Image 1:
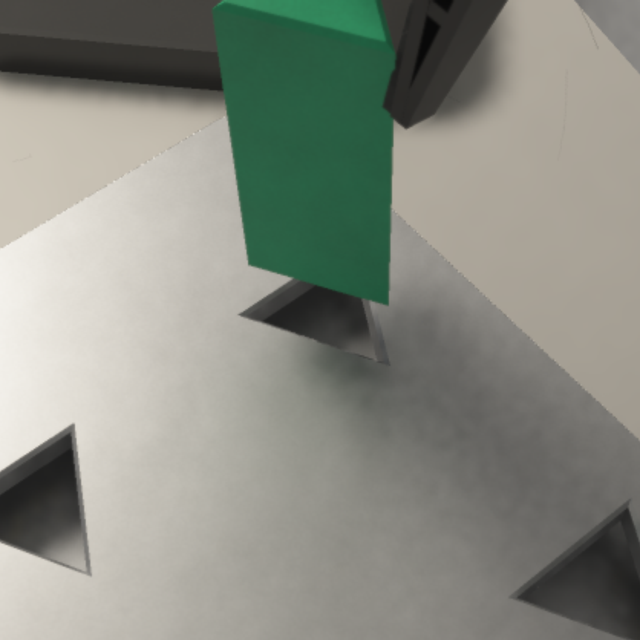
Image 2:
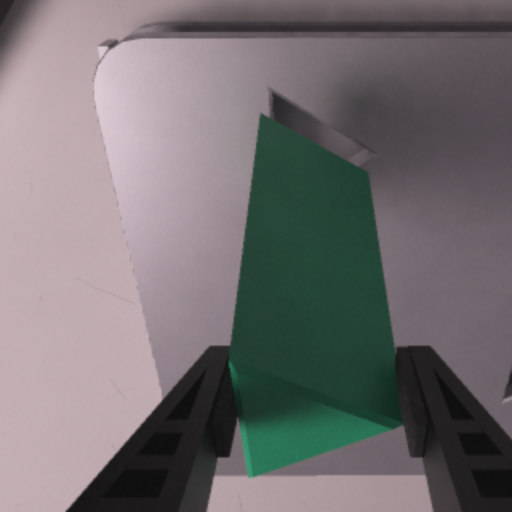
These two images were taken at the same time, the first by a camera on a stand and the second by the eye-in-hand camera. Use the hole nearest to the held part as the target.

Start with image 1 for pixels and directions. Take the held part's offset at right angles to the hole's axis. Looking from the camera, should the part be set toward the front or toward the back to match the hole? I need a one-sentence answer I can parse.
It should be set toward the front.

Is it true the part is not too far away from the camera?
No

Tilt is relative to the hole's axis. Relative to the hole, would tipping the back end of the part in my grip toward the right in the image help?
Yes

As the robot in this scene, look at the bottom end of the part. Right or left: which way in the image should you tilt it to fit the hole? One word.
left

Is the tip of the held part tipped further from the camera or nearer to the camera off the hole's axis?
Further

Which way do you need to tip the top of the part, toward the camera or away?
away

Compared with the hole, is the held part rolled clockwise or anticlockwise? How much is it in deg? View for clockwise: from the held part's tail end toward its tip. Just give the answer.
0.0°

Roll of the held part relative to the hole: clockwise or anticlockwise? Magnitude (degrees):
0.0°
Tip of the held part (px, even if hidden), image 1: (332, 253)
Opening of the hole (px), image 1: (328, 304)
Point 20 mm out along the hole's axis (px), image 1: (335, 254)
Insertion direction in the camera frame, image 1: [-0.02, 0.53, 0.85]
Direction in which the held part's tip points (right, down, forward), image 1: [0.08, 0.45, 0.89]
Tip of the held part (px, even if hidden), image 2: (299, 170)
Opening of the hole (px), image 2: (307, 154)
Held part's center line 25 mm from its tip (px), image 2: (298, 219)
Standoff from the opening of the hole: 17.3 mm
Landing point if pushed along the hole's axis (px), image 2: (300, 150)
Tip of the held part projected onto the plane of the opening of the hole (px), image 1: (326, 296)
